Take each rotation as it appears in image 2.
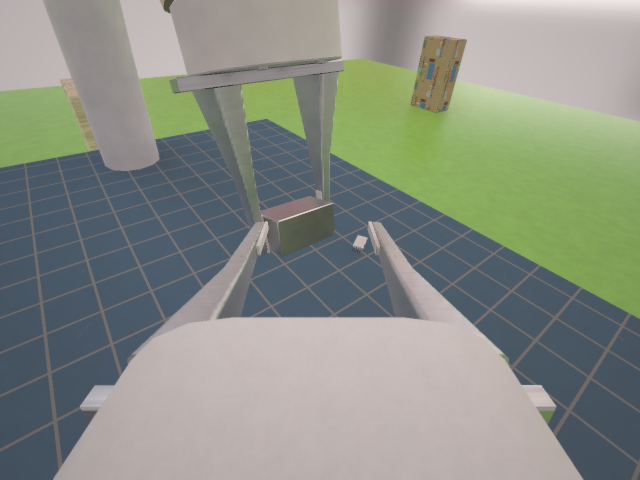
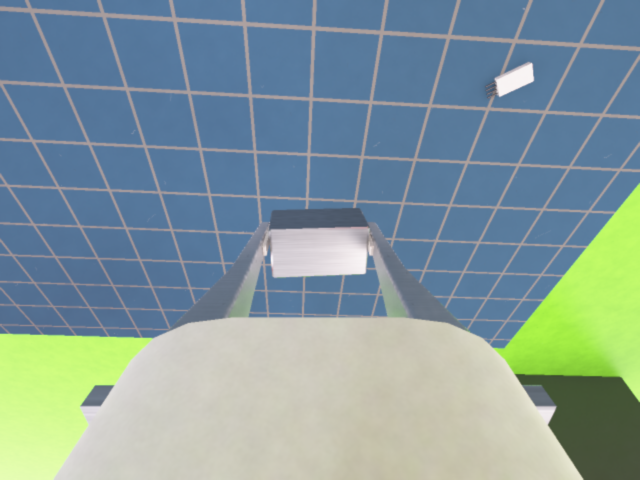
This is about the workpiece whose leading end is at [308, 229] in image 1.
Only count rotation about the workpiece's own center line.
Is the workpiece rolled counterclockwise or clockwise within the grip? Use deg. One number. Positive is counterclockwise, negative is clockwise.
+4.1

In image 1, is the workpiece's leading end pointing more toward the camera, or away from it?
Toward

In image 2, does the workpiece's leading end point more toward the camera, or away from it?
Away
